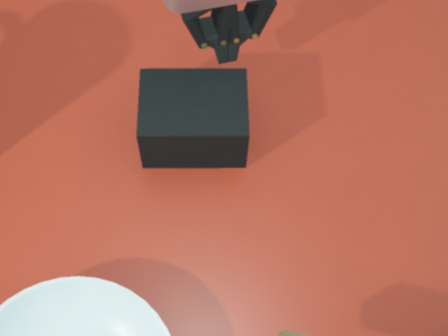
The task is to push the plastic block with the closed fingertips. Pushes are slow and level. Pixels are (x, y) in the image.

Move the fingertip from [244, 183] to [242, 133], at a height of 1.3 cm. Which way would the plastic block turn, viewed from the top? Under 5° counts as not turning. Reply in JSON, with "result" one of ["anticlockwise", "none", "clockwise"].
{"result": "anticlockwise"}

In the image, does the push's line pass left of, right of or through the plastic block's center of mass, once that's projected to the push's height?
Right of it

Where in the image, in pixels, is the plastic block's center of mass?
[193, 119]

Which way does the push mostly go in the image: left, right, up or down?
up
